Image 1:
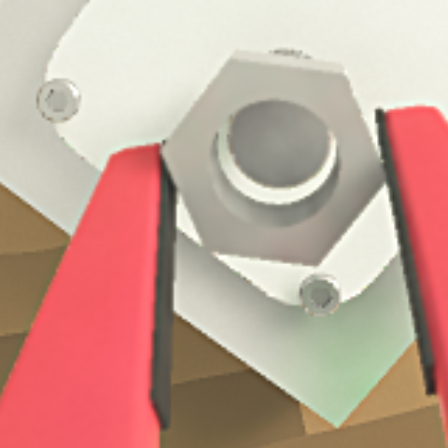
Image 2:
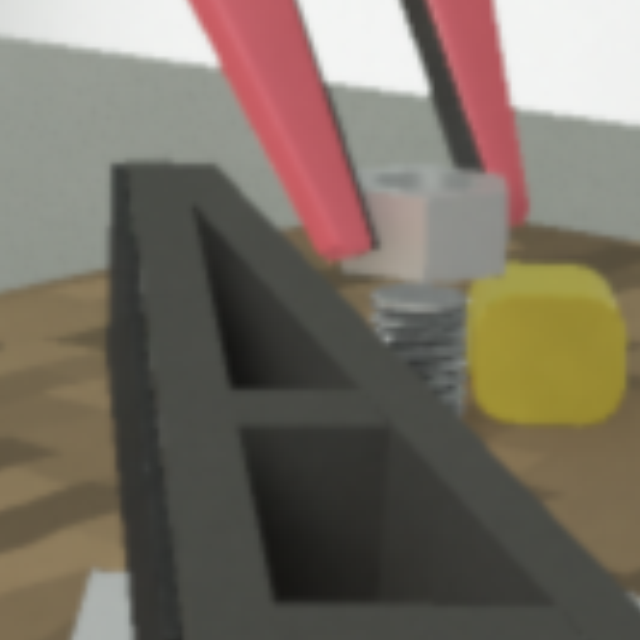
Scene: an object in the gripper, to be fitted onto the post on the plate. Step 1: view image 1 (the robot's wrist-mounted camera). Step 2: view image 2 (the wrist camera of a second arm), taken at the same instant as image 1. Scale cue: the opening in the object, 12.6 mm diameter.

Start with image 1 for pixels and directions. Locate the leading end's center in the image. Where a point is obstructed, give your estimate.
(276, 145)
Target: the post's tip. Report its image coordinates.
(279, 138)
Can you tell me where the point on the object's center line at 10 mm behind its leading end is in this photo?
(274, 164)
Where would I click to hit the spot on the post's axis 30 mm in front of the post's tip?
(271, 202)
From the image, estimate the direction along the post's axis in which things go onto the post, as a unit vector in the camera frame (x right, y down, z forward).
[0.03, -0.24, 0.97]
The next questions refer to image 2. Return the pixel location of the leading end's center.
(421, 264)
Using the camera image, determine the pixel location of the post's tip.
(419, 293)
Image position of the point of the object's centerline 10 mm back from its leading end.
(424, 182)
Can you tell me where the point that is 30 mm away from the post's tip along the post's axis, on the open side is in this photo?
(428, 48)
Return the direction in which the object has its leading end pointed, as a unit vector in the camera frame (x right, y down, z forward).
[0.00, 0.99, 0.17]
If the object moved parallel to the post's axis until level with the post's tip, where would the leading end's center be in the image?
(420, 293)
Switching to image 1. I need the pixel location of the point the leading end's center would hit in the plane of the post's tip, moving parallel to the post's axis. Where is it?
(277, 139)
